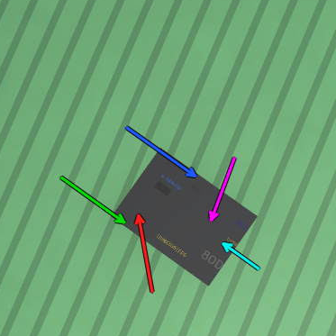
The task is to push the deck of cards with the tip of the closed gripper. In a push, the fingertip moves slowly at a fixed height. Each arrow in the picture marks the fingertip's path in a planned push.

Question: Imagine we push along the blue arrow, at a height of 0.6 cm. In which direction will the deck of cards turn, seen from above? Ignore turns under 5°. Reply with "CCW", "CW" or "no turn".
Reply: CW
